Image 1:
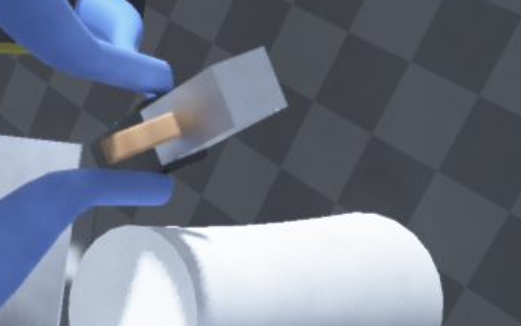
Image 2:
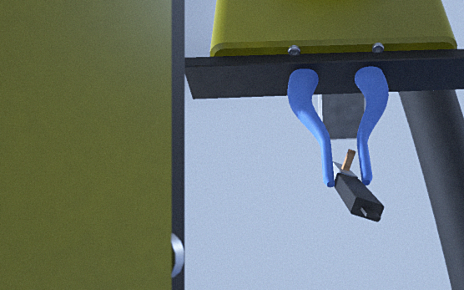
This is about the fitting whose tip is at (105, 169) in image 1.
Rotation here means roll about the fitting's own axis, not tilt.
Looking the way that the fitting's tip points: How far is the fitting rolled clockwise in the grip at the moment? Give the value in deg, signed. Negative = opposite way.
-22
